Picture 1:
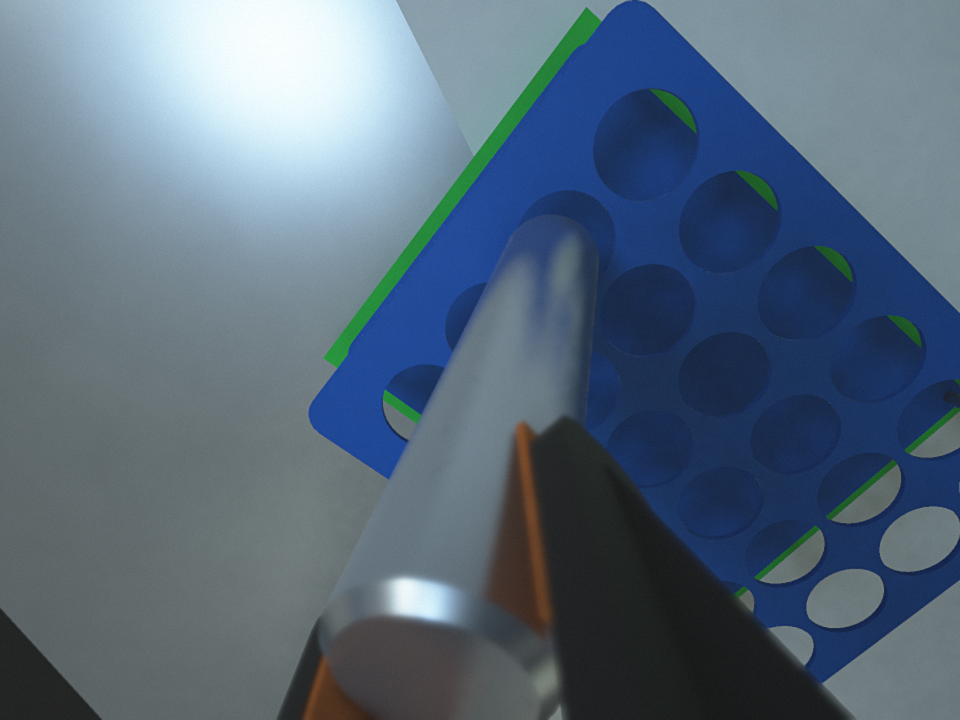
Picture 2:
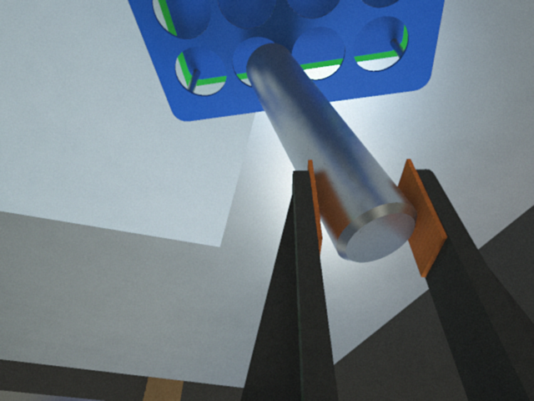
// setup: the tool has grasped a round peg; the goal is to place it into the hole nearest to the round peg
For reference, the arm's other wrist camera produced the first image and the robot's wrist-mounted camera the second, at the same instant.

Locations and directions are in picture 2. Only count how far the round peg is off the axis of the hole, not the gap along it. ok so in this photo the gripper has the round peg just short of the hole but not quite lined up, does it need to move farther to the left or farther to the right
farther to the left
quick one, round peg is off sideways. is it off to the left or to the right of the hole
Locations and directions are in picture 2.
to the right
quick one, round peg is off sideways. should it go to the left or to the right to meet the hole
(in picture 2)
to the left
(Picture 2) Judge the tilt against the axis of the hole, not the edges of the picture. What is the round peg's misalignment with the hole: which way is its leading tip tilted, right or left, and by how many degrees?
Left, 16 degrees
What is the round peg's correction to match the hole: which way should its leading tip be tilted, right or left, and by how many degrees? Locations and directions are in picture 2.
Right, 16 degrees
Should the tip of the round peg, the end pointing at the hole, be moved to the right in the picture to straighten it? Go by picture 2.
Yes
